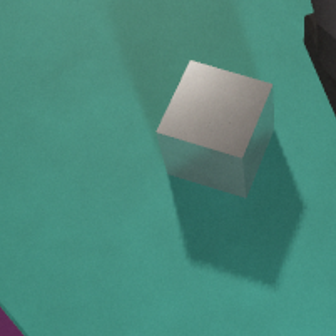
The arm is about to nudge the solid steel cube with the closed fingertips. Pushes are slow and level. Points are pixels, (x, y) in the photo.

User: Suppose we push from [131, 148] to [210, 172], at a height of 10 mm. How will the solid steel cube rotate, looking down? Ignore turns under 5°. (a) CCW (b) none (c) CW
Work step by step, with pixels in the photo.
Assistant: In the photo, it goes mostly right.
The center of mass is at [218, 130]. Projected to the push's height, it's at [220, 143].
The push's line passes below the center of mass.
Pushing right, below the center of mass, turns it counterclockwise.
Answer: a
